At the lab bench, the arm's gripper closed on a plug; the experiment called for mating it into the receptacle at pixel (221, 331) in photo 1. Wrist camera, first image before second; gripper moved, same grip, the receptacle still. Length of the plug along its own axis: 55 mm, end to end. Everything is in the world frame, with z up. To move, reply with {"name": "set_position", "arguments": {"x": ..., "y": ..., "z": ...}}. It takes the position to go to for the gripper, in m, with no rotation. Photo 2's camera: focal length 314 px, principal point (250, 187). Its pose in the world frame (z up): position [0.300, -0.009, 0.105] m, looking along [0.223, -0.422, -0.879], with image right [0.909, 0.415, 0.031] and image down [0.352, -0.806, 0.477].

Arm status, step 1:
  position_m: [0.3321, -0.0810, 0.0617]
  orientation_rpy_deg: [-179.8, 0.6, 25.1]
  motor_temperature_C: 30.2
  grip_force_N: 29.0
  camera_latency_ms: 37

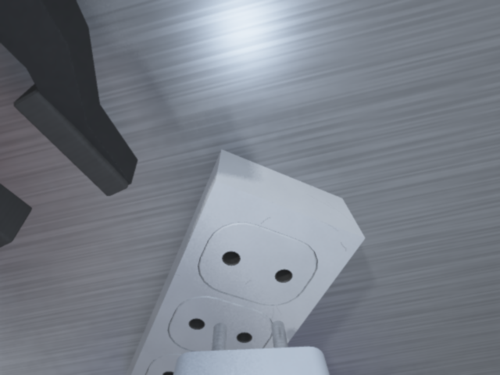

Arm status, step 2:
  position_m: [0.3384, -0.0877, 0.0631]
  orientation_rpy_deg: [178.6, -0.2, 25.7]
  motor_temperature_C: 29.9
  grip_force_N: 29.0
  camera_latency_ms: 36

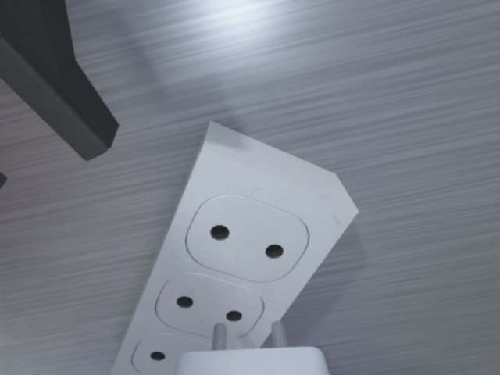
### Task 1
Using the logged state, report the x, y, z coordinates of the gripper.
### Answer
[0.3384, -0.0877, 0.0631]

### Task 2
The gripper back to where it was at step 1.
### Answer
{"name": "set_position", "arguments": {"x": 0.3321, "y": -0.0810, "z": 0.0617}}
